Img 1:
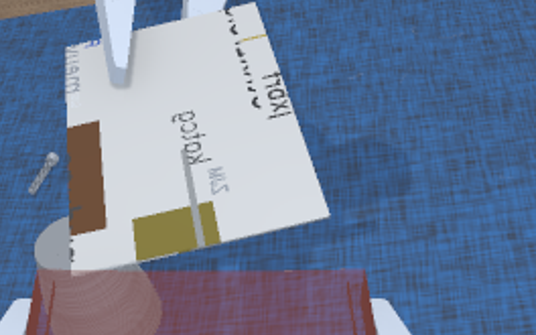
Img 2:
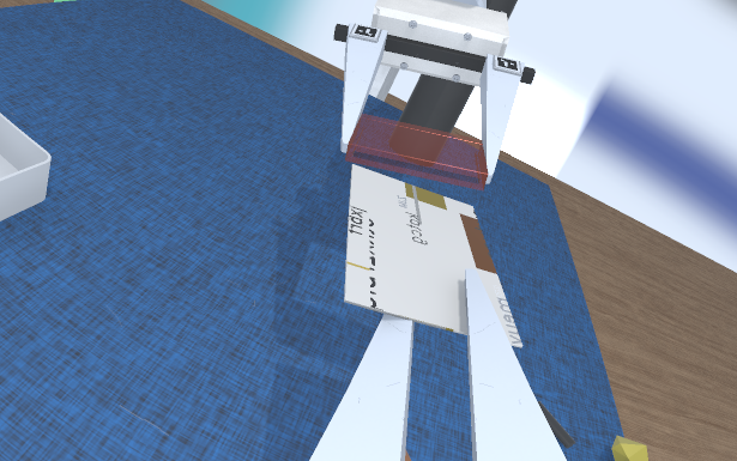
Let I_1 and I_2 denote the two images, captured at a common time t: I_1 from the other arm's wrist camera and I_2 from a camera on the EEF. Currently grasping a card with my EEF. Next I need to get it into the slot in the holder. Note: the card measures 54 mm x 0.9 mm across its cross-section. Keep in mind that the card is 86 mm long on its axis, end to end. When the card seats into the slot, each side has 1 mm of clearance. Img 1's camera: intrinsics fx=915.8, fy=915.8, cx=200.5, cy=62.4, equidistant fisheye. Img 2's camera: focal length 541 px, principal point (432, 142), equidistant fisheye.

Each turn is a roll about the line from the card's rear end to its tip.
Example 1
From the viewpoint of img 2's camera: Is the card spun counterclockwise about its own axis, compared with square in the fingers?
no
